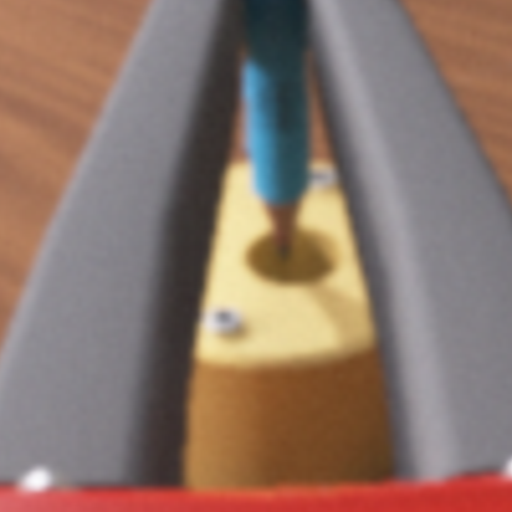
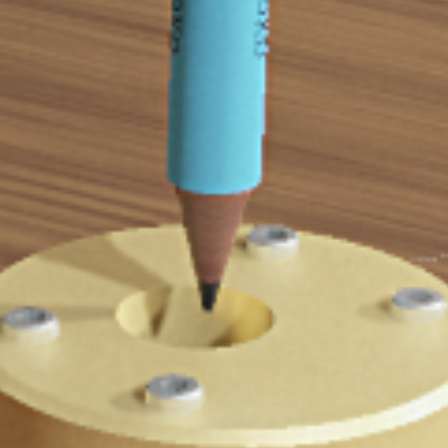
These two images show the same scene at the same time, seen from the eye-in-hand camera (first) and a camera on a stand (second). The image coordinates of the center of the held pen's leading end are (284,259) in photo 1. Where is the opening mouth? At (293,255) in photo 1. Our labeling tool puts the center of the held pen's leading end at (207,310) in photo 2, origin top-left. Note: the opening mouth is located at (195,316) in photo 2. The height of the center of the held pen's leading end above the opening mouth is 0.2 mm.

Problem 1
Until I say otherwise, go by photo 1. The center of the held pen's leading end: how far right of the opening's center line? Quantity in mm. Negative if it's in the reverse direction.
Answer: -1.6
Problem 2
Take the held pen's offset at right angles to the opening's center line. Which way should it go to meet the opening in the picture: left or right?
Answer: Right
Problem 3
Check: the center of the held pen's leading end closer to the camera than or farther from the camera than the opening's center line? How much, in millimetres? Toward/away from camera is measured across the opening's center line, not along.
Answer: closer, 1.1 mm
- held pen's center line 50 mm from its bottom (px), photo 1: (275,14)
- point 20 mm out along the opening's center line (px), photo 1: (290,165)
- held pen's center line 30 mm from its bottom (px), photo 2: (217,58)
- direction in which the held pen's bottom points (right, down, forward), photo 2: [-0.03, 0.86, 0.50]
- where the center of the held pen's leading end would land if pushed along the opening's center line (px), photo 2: (207,311)
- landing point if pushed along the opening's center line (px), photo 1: (284,259)
